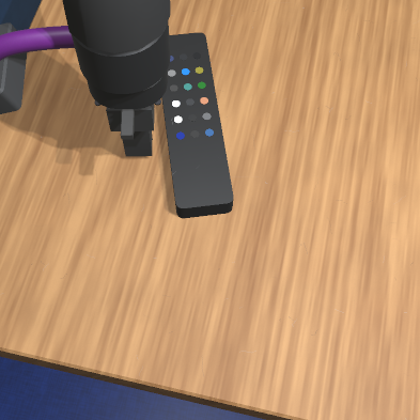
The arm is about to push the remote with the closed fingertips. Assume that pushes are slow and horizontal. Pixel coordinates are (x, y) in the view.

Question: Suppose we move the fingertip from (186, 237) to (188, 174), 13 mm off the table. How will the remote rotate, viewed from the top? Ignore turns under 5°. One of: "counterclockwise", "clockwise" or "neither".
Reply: neither
